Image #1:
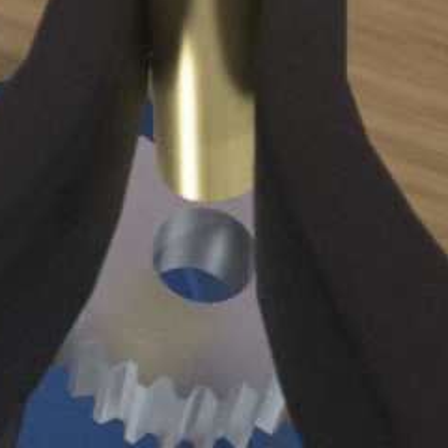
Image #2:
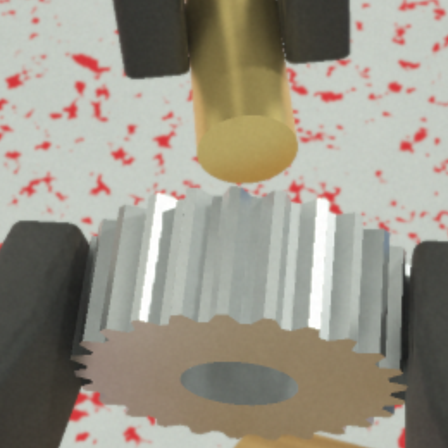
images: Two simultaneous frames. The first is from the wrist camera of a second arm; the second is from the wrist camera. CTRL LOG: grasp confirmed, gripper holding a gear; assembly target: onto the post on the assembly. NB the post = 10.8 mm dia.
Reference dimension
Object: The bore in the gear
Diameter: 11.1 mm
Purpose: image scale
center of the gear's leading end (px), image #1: (204, 254)
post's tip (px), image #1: (211, 160)
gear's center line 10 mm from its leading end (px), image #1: (191, 302)
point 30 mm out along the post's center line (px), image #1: (215, 360)
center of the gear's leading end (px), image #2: (250, 266)
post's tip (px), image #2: (247, 150)
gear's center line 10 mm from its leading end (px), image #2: (241, 361)
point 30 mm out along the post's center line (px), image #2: (275, 396)
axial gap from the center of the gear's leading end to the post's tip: 14.4 mm
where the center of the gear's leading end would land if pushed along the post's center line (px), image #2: (238, 158)
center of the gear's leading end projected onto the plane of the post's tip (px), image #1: (201, 152)
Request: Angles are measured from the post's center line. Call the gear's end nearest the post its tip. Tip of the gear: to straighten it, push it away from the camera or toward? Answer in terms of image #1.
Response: Away
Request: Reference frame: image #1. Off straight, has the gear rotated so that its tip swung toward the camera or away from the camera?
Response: Toward the camera
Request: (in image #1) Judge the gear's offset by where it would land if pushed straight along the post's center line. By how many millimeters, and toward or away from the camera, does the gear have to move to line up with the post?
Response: 1.2 mm toward the camera.
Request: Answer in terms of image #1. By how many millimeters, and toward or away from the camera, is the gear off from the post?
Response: 1.2 mm away from the camera.
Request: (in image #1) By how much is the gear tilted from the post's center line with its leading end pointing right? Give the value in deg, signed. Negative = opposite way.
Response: 9
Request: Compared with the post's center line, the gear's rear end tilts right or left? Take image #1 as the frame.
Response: left
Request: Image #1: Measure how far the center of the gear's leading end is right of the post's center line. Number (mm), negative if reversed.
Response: -0.9
